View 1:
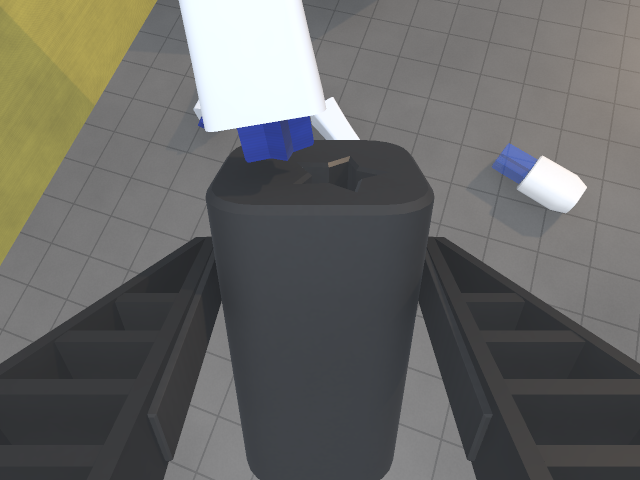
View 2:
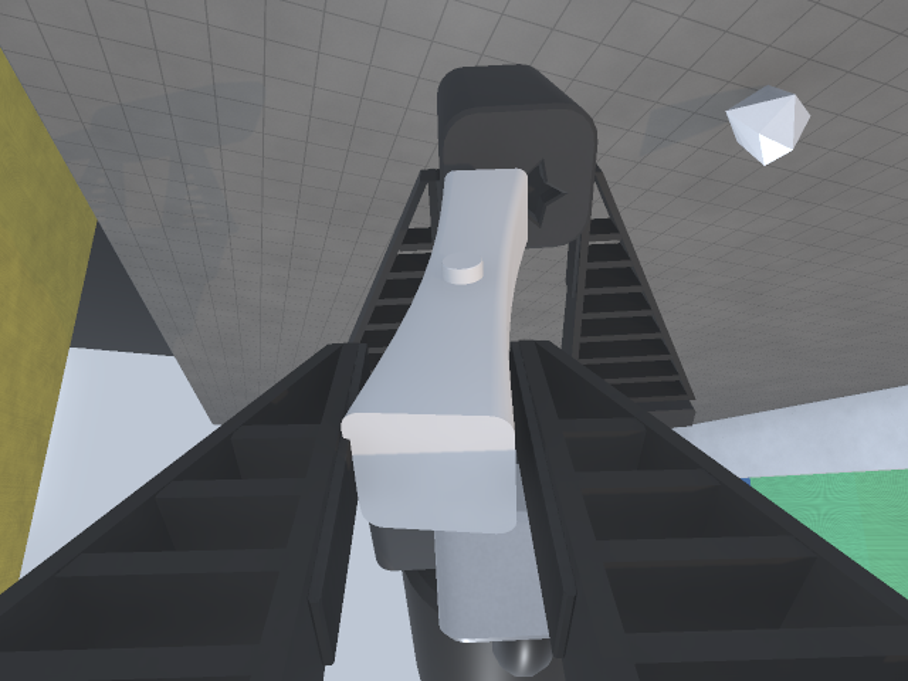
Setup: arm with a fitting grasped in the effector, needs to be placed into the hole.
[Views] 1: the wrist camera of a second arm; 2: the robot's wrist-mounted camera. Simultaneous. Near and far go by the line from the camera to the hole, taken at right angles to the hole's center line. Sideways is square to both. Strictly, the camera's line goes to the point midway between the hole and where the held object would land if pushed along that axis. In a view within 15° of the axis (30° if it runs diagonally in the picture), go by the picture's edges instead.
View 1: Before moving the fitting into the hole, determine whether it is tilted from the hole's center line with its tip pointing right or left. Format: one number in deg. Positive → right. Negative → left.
9
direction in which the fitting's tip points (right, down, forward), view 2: [0.12, -0.56, 0.82]
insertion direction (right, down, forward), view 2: [-0.03, -0.53, 0.85]
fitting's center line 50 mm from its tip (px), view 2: (456, 359)
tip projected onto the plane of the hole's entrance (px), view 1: (279, 170)
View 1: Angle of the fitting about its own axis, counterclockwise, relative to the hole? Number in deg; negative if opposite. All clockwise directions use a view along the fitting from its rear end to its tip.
2
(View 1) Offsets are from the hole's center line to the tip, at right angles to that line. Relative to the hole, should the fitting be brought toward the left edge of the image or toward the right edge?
It should be brought toward the right edge.
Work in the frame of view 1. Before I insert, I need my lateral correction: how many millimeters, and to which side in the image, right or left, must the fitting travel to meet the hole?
8 mm, right
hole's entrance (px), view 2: (530, 195)
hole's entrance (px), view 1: (337, 172)
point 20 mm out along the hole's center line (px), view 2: (548, 235)
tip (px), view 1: (278, 150)
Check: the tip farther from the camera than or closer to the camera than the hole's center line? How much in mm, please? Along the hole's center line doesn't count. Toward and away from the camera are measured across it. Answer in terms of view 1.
farther, 1 mm
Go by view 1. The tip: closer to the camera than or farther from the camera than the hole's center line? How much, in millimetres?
farther, 1 mm
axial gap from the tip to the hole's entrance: 3 mm
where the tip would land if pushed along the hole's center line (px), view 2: (488, 193)
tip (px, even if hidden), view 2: (489, 198)
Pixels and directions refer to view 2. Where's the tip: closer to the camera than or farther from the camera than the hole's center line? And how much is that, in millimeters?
closer, 3 mm
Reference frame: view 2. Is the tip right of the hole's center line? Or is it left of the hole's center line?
left
